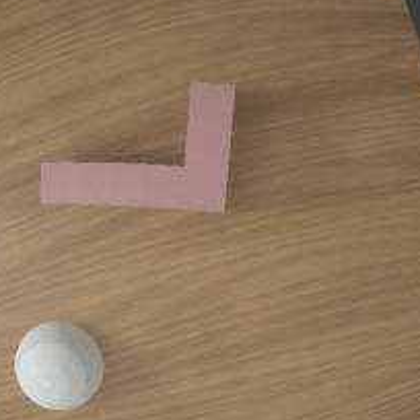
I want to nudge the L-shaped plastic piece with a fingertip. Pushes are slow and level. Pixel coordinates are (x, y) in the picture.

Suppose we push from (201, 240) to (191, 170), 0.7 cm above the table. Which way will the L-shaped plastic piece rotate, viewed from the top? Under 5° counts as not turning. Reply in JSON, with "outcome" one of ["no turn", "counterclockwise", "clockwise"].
{"outcome": "counterclockwise"}
